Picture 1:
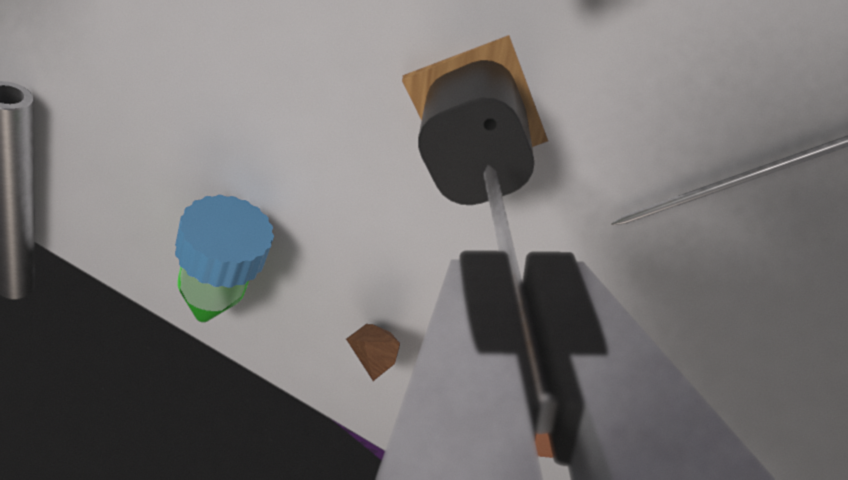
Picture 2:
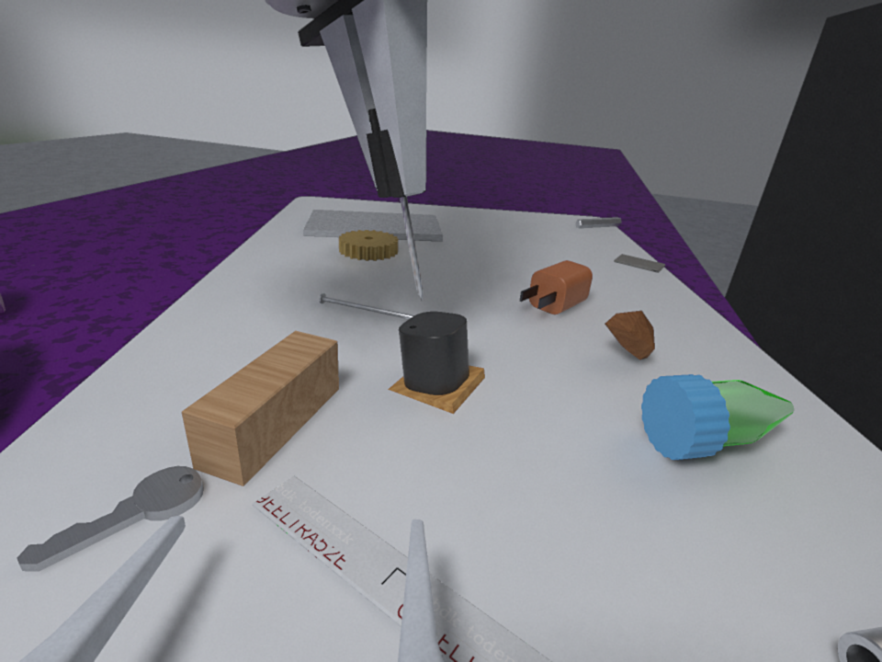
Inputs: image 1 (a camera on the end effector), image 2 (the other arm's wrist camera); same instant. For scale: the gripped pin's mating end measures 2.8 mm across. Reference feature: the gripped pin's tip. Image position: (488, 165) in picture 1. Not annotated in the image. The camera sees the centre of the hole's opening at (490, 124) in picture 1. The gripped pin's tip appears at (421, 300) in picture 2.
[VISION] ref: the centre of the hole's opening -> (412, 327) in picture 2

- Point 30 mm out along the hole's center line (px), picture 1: (492, 189)
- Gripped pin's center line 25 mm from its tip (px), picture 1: (500, 222)
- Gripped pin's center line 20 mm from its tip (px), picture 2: (413, 253)
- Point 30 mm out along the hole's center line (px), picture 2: (406, 257)
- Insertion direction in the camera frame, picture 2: [0.06, 0.92, 0.39]
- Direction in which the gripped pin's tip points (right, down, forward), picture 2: [0.15, 0.92, 0.36]
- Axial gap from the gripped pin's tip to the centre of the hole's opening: 10.3 mm
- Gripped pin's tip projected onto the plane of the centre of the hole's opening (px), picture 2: (423, 323)
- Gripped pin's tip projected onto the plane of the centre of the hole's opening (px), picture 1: (487, 145)

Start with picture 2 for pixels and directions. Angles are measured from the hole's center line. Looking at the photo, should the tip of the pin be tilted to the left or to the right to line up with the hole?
To the left.

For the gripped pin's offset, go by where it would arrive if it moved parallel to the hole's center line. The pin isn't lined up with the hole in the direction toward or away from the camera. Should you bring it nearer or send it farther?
Nearer

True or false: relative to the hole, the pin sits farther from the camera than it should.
True

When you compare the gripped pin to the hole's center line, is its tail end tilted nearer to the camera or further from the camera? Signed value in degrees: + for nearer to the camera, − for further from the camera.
-2

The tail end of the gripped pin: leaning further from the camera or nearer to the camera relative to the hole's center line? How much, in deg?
2° further

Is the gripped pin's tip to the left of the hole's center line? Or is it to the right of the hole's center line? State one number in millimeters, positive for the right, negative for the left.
4.7

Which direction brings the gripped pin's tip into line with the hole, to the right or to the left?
Left

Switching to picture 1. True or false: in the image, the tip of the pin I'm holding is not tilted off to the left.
False

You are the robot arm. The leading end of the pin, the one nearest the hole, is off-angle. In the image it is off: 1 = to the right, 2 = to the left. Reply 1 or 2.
2
